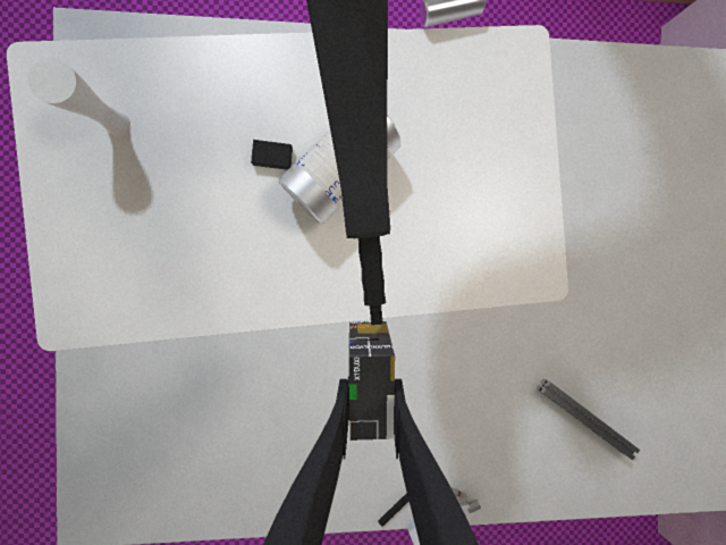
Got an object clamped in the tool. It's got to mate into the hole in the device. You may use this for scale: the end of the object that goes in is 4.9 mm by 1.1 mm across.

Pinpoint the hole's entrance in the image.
(372, 339)

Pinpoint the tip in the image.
(377, 324)

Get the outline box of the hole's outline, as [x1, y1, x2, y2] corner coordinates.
[365, 338, 379, 340]

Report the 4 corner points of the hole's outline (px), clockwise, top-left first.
(365, 338), (378, 338), (379, 340), (365, 340)

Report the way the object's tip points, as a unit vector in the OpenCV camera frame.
[0.09, 0.97, 0.25]

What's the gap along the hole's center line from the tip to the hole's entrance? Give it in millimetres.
6.7 mm

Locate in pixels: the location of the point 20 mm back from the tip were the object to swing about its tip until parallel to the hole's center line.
(377, 276)

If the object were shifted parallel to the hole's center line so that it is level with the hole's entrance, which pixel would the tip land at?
(377, 339)

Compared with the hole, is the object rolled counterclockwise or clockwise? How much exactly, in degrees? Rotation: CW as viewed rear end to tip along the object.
Can't tell exactly from this view: probably between 25.0° clockwise and 20.0° counterclockwise. A closer look or another angle would help.

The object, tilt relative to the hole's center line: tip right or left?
Right

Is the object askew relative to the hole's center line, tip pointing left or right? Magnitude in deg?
5.4° right

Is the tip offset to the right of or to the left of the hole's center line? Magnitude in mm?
1.9 mm right

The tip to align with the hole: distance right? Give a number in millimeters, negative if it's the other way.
-1.9

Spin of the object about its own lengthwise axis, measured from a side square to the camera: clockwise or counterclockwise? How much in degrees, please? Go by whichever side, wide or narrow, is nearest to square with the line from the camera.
Hard to tell from this view: somewhere between 20.0° clockwise and 24.0° counterclockwise. I'd look again from closer, or from another side.

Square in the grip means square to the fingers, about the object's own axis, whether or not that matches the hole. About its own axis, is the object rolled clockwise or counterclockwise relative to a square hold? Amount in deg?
Hard to tell from this view: probably between 8.0° clockwise and 37.0° counterclockwise. I'd look again from closer, or from another side.
